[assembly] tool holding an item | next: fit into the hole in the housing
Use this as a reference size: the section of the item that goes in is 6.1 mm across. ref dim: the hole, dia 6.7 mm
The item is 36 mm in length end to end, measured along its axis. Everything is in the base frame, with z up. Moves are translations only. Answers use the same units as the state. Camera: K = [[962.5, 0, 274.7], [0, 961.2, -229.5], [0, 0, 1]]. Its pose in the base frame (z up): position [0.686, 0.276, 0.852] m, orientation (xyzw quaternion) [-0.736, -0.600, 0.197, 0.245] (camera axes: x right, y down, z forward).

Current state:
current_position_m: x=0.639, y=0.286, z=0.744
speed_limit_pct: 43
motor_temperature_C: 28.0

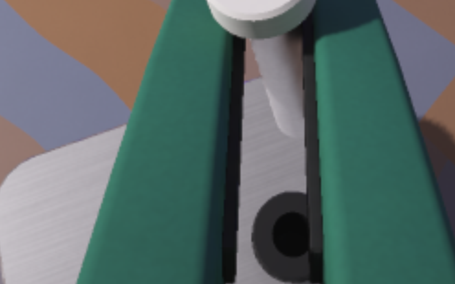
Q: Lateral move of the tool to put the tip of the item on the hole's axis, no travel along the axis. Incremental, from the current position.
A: x=0.006, y=-0.001, z=0.000
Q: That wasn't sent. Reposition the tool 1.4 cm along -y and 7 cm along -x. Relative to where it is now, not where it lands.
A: x=-0.070, y=-0.014, z=0.000
